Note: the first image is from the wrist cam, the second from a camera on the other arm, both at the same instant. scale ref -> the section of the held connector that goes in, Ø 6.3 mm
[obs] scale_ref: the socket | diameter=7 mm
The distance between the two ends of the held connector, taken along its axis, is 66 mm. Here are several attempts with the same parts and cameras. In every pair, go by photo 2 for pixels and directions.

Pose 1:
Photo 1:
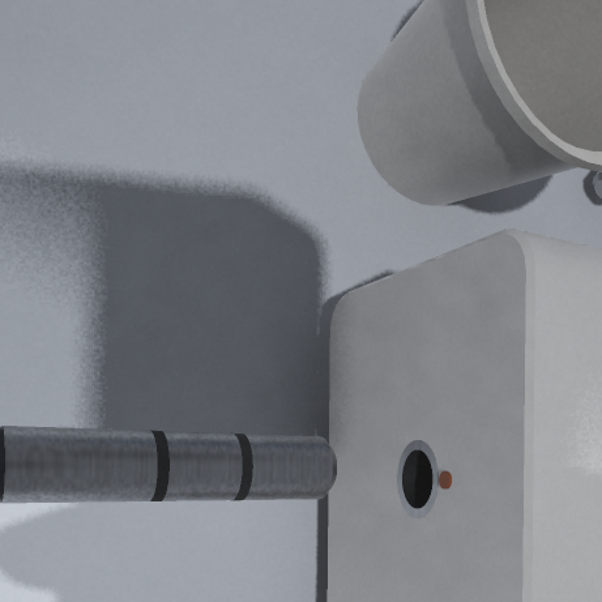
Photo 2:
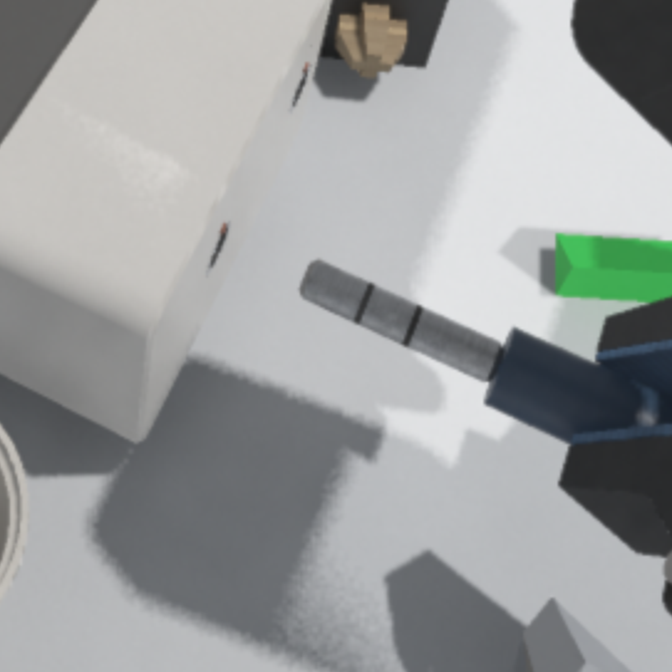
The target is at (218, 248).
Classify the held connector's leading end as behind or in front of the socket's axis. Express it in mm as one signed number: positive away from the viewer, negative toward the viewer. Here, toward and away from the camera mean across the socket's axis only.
-5.5
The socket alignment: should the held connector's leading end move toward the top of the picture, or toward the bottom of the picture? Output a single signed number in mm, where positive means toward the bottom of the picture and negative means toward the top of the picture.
1.6
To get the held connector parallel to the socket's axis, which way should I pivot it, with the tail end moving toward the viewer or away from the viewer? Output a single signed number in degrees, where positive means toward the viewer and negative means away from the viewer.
0.0
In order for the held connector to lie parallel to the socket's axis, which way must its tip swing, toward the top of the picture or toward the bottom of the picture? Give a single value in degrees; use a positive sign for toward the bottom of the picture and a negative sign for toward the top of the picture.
0.0

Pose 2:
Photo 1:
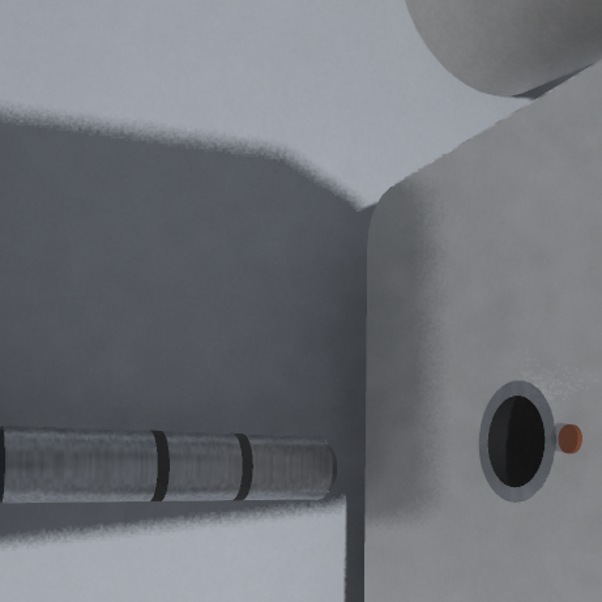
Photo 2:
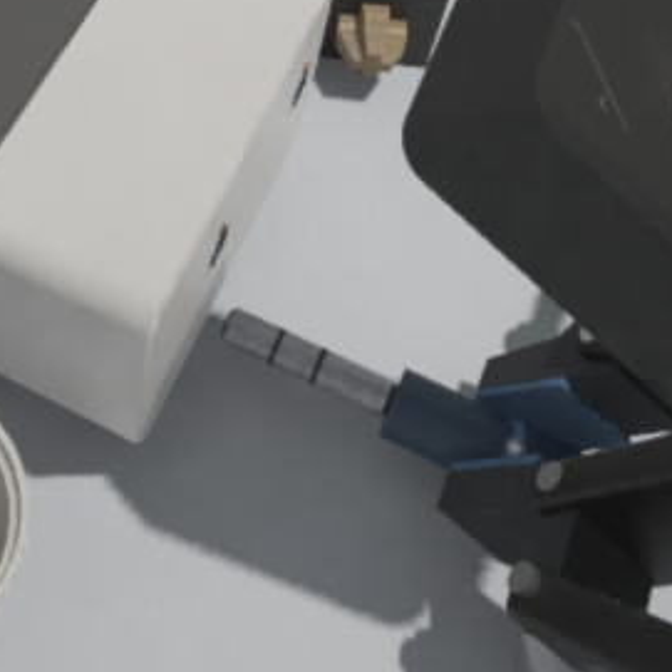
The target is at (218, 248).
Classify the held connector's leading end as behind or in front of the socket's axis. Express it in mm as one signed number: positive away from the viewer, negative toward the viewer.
24.7
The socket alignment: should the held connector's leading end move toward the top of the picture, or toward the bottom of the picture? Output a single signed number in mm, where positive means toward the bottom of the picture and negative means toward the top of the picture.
-10.2
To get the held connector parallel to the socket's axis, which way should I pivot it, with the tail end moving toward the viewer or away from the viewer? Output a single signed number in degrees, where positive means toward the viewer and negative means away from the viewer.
0.0
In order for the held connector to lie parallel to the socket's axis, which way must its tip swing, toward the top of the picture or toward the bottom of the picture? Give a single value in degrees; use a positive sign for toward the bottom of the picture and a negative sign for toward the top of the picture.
0.0
